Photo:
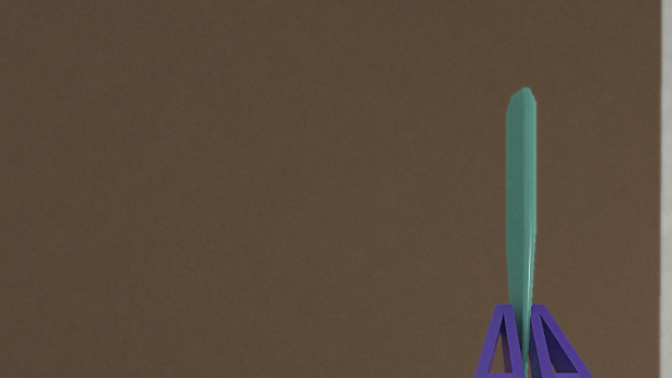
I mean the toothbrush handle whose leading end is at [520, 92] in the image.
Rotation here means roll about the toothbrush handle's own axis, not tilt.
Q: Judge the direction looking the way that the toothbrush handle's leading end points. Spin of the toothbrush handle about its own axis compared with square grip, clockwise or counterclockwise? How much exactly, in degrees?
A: 18 degrees clockwise
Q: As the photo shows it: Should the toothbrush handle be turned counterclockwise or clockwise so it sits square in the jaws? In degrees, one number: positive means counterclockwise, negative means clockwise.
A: 18
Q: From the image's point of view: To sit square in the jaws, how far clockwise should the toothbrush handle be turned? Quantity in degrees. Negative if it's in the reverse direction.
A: -18
